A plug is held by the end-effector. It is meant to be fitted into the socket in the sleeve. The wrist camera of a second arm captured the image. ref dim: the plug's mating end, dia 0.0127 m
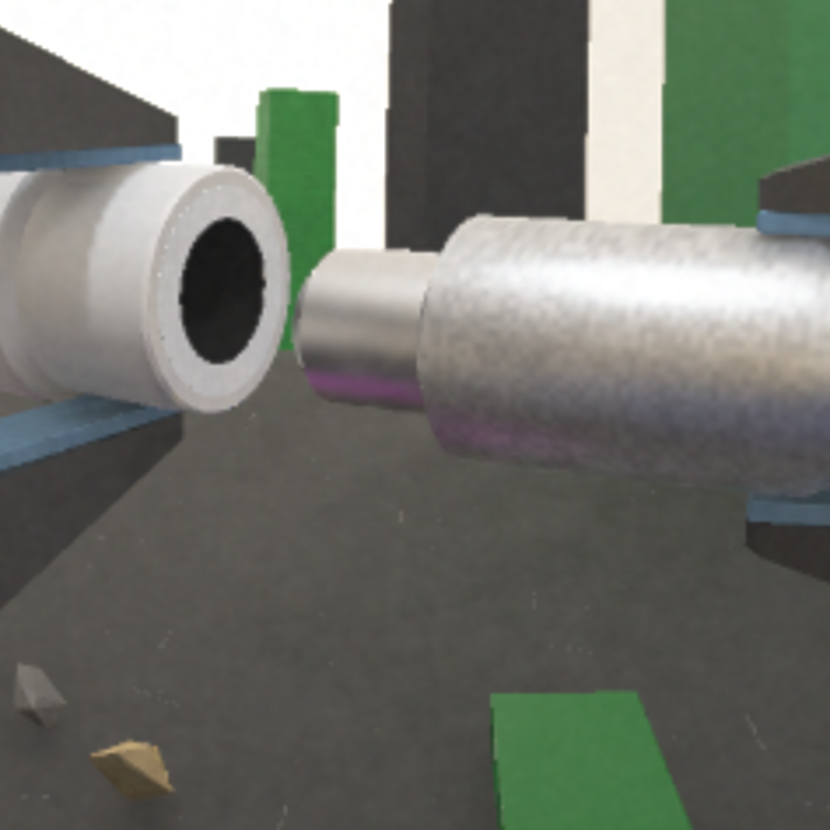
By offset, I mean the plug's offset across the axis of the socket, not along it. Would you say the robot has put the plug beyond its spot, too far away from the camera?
No
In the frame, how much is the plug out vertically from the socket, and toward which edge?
1.7 mm, toward the bottom edge
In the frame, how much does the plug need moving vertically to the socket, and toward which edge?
1.7 mm, toward the top edge
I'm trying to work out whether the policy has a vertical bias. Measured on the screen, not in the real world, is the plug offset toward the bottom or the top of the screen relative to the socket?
Bottom
